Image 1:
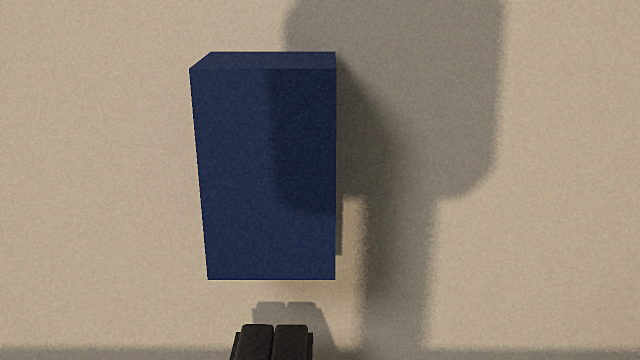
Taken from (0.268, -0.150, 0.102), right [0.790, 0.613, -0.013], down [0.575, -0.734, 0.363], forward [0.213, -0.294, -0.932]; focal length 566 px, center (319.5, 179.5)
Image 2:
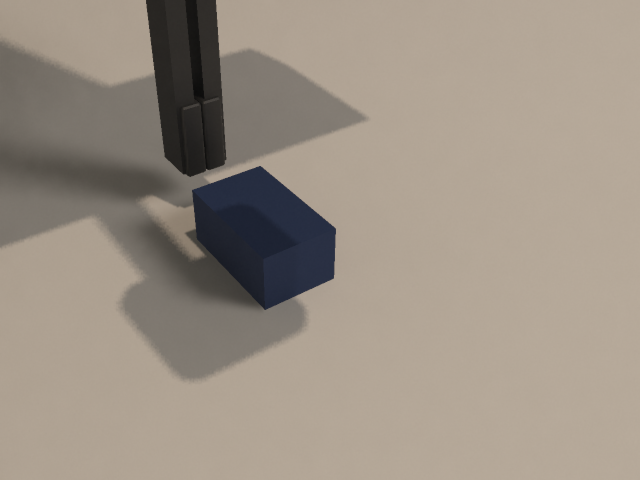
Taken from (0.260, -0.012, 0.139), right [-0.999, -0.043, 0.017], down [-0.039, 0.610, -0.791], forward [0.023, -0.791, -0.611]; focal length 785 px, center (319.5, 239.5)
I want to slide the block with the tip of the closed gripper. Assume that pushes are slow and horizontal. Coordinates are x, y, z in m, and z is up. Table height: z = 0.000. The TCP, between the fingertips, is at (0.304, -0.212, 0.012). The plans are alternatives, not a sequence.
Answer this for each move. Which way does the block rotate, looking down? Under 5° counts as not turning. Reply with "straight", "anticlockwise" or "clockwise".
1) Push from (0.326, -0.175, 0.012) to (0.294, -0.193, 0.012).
clockwise
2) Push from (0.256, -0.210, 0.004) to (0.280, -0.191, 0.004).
anticlockwise
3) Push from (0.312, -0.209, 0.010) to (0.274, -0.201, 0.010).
clockwise
